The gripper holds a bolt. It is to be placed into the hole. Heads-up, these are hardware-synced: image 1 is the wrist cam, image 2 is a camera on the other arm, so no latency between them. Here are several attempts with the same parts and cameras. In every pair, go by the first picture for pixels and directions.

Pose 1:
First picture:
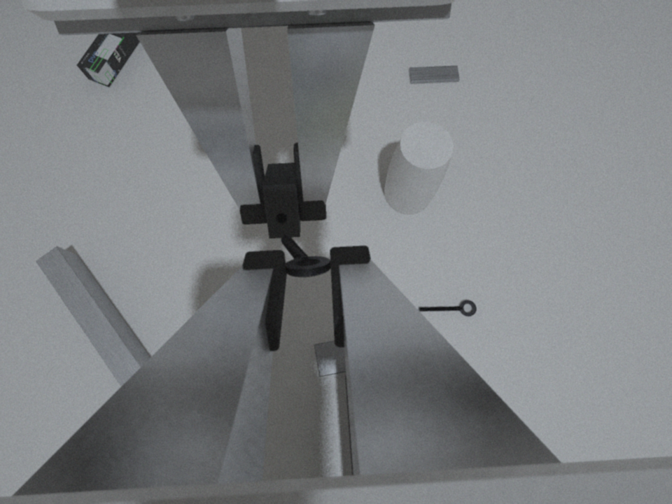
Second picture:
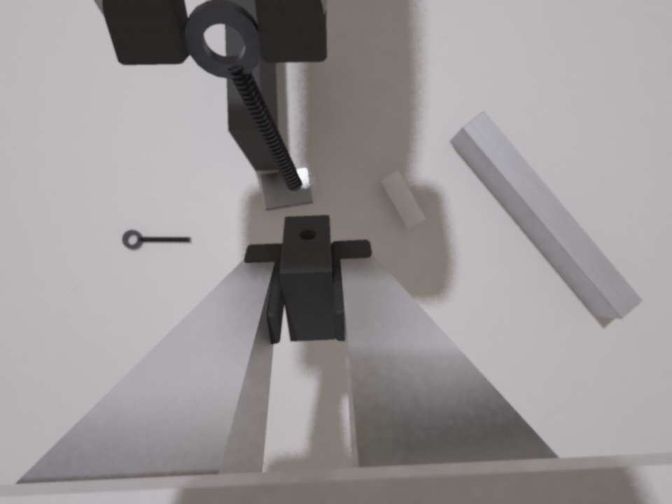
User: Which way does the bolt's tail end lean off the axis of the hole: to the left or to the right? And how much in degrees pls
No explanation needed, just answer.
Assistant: Right, 10 degrees

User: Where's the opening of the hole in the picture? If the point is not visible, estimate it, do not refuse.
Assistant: (281, 218)

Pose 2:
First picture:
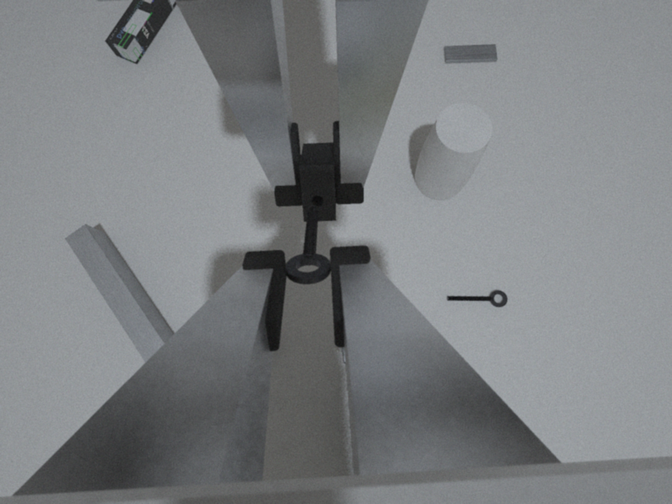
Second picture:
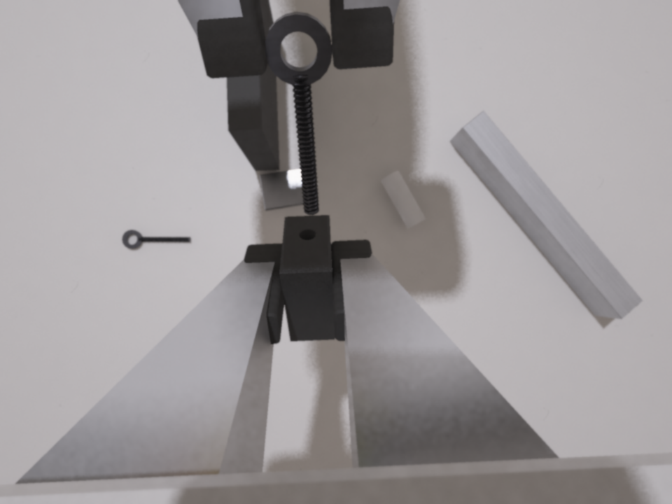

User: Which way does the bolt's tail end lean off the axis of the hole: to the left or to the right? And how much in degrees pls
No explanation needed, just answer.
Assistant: 0 degrees

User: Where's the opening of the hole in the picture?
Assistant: (317, 201)

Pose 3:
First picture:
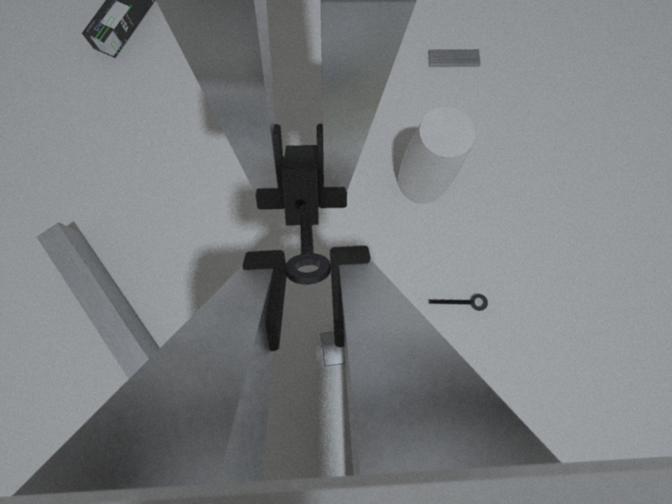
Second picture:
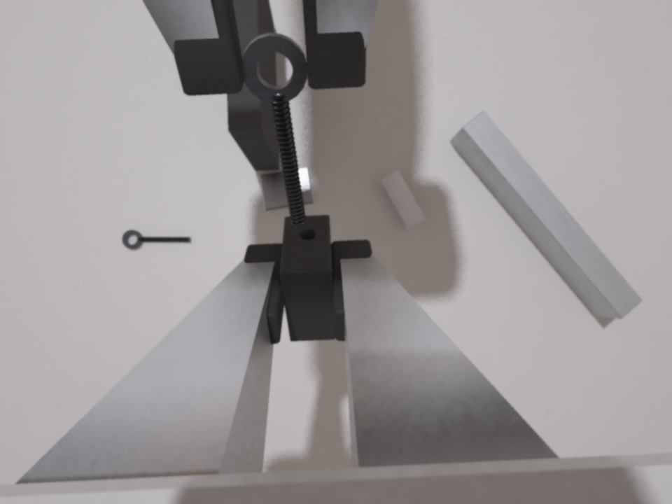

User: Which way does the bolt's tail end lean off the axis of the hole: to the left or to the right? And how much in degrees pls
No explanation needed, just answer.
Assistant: Right, 2 degrees

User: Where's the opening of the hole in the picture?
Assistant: (300, 204)

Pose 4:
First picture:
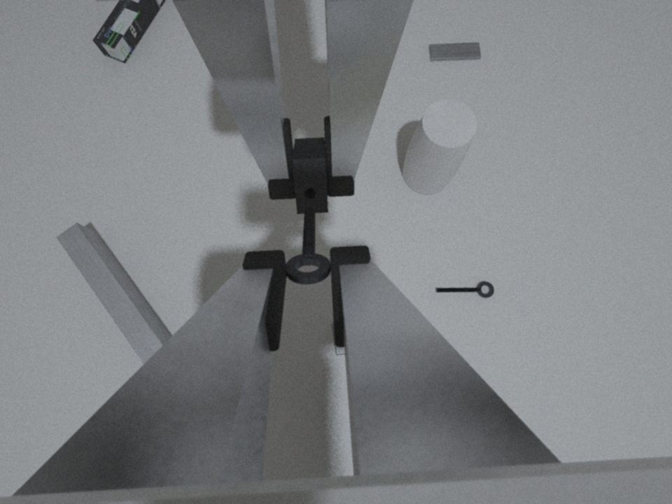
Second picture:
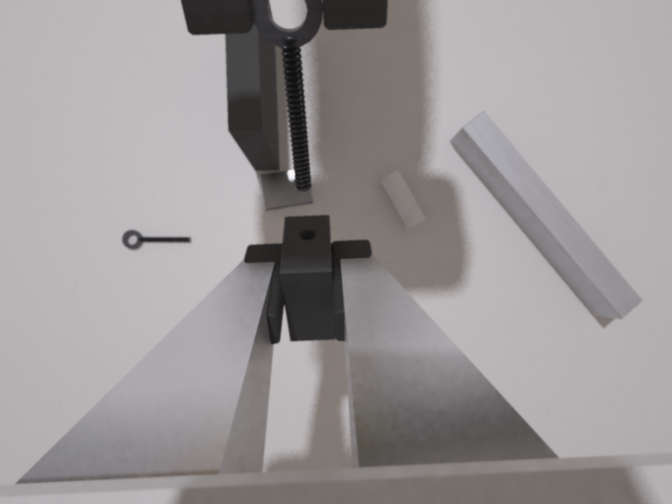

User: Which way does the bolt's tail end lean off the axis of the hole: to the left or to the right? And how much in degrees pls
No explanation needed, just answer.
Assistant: 0 degrees

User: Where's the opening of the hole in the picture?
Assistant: (310, 193)

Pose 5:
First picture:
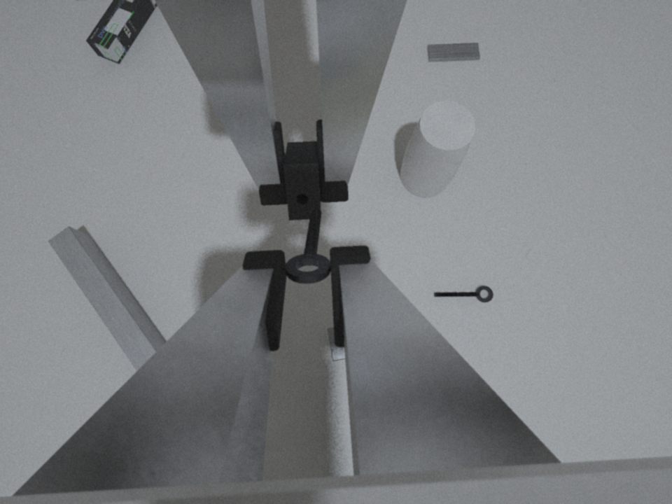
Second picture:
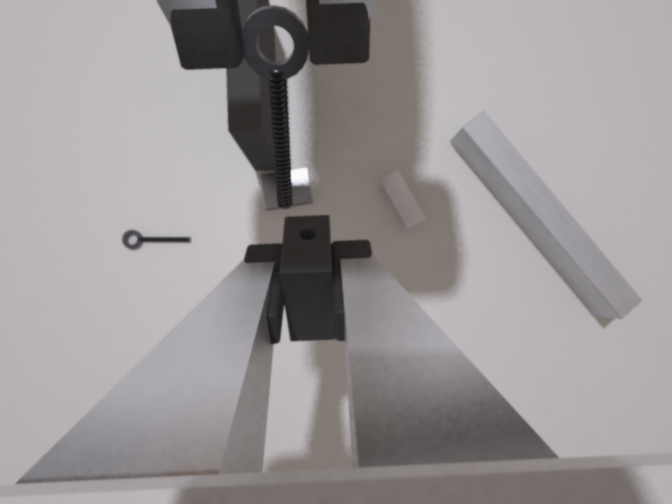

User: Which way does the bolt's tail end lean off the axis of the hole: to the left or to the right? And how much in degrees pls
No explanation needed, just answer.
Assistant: Left, 4 degrees

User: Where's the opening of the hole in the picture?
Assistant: (302, 199)
